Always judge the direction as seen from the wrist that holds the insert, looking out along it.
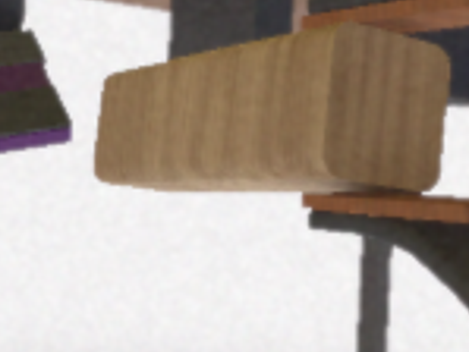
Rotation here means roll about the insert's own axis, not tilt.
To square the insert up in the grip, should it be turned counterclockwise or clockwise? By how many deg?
9 deg counterclockwise
